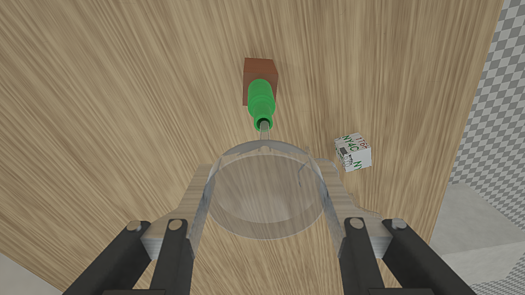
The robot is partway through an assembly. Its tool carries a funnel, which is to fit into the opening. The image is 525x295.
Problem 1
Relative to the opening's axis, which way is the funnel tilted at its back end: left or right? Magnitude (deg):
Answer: 3 degrees left
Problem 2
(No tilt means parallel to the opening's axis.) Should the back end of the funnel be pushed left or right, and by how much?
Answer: Right, 3°
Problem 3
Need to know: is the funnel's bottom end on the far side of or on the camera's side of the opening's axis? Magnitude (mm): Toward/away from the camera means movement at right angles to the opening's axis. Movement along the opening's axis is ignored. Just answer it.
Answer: 0.6 mm to the camera's side
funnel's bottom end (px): (264,124)
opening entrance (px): (263,124)
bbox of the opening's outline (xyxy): [256, 117, 270, 130]
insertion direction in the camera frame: [-0.04, -0.54, 0.84]
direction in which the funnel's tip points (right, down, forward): [0.00, -0.55, 0.84]
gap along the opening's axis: 2.0 mm
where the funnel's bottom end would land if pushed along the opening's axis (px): (264,123)
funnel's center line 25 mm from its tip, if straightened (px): (266,142)
